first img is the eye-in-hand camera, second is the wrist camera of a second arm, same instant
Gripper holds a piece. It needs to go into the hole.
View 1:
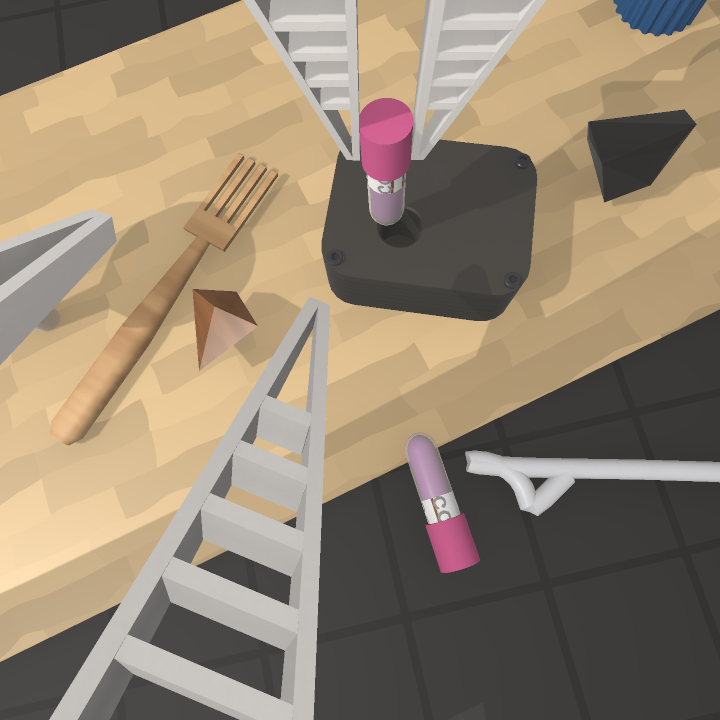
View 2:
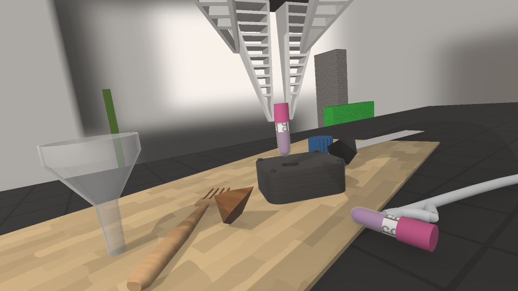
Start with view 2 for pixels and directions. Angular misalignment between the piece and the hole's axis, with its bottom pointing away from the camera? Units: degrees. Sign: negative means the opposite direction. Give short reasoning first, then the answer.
If it were straight, the piece would be seen about 77° from end-on
It's seen about 76° from end-on
Its back end leans 77 - 76 = 1° nearer to the camera, so its bottom points further from the camera
=> 1

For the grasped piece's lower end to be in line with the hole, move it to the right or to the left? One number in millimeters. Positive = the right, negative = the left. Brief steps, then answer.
Bottom at [285, 156], hole at [290, 163]
Gap along the axis ≈ 7.7 mm
Pushed straight in, it lands at [285, 165]
Its miss has a component of 4.7 px to the left
Scale that way ≈ 1.2 px/mm
Offset = 4.7 / 1.2 = 3.9 mm
=> 3.9

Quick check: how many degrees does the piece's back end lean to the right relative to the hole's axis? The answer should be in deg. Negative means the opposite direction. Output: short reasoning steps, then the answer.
Bottom at [285, 156]
30 mm back along its center line: [281, 120]
If it were straight, that would be at [282, 119]
The difference has a component of 0.7 px to the left
At about 1.25 px/mm, that's 0.7 / 1.25 = 0.6 mm
Its back end leans asin(0.6 / 30) = 1° that way, so its bottom points to the right
=> -1

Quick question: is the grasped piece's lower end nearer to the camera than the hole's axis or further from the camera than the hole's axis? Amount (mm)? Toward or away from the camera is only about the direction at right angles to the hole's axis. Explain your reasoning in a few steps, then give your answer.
View 2: bottom at [285, 156], hole at [290, 163]
View 1: bottom at [386, 216], hole at [400, 226]
Let g be the gap along the axis, d the offset away from view 2's camera, and s the offset to the right in view 2
s ≈ -3.9 mm
In view 2 it looks 6.8 mm out along the axis: 0.97 g + 0.25 d = 6.8
In view 1 it looks 2.8 mm out along the axis: 0.49 g + 0.81 d - 0.32 s = 2.8
Solving: g = 7.7 mm, d = -2.8 mm
=> nearer, 2.8 mm
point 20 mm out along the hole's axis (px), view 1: [403, 191]
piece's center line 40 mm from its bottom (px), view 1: [385, 129]
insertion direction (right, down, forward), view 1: [0.03, 0.25, 0.97]
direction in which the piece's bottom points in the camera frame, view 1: [0.06, 0.25, 0.97]
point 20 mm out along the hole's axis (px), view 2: [288, 140]
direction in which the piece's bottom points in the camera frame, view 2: [0.12, 0.97, 0.20]
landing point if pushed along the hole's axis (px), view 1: [386, 228]
